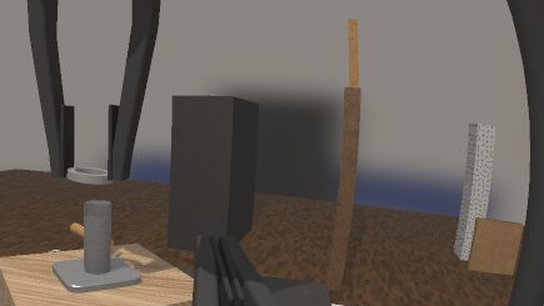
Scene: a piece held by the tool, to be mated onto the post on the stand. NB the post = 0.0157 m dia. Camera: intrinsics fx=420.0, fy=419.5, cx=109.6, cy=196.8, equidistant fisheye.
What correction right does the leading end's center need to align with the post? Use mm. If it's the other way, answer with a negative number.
+4
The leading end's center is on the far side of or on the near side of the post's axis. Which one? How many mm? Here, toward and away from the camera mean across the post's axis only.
Unclear from this view: somewhere between 7 mm to the near side and 8 mm to the far side. A closer look or another angle would help.
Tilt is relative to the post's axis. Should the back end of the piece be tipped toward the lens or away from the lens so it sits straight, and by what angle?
Away from the lens, 2.5°
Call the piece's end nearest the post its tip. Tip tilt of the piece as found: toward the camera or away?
As found, the tip is tilted 2.5° away from the camera.
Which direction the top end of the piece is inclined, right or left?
It is inclined to the right.
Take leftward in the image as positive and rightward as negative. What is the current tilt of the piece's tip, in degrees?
5.0°
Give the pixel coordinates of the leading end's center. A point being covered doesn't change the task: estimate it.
(90, 179)
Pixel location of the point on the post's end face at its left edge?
(83, 202)
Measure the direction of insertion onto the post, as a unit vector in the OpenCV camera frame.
[-0.01, 0.98, 0.19]
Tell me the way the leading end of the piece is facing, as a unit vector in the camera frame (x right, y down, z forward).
[-0.10, 0.97, 0.22]
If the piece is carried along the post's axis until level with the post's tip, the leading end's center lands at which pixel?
(90, 203)
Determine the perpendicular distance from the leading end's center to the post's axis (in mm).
5 mm
